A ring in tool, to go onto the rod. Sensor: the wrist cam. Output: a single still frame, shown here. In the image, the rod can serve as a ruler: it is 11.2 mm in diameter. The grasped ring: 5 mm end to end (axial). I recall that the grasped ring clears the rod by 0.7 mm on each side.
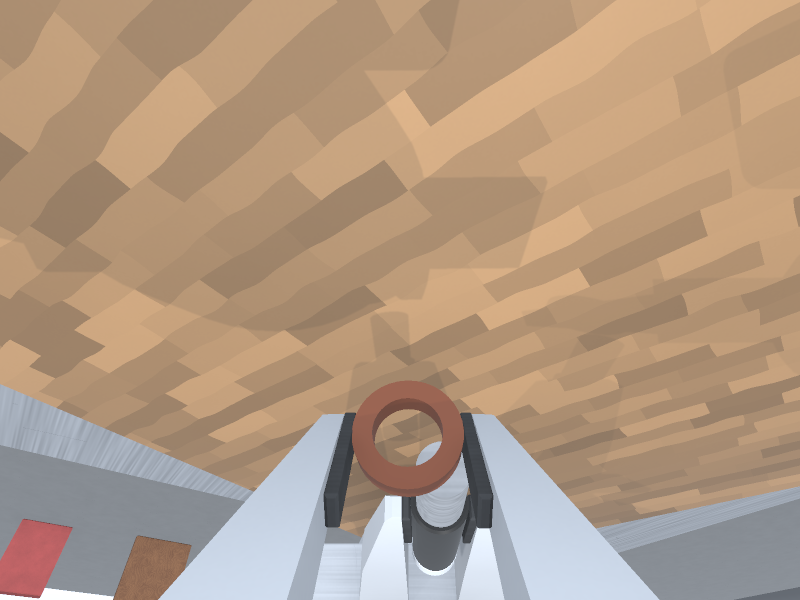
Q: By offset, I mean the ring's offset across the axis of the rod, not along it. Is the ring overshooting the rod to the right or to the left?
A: left
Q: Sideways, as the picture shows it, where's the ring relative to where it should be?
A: Too far left
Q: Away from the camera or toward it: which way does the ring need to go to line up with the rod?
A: toward
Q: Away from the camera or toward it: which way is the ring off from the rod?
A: away
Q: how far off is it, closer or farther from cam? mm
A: farther, 1 mm
